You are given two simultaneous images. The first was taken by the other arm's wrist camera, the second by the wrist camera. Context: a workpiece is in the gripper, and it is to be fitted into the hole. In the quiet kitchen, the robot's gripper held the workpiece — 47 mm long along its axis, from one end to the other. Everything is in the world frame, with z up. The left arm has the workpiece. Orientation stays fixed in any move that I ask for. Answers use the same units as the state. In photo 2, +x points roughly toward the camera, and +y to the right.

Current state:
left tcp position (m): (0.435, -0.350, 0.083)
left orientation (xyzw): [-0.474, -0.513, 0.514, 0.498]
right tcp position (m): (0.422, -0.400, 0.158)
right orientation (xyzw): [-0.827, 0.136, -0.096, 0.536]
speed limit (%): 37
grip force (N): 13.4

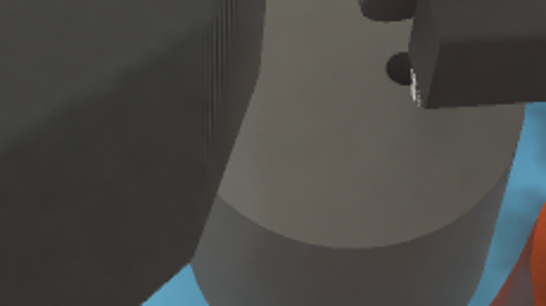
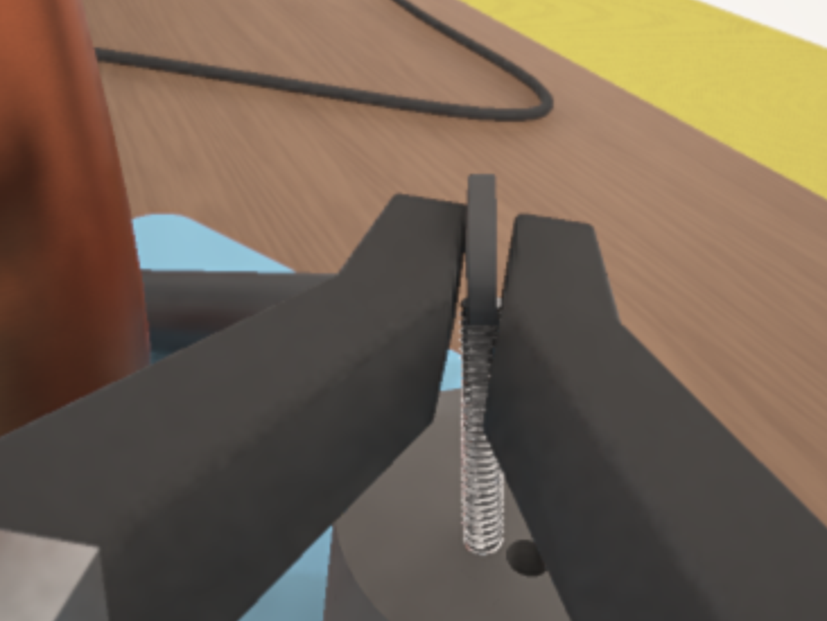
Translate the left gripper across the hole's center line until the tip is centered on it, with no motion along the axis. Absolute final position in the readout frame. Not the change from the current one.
(0.433, -0.344, 0.083)

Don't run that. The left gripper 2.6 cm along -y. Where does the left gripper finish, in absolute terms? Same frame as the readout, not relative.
(0.435, -0.376, 0.083)
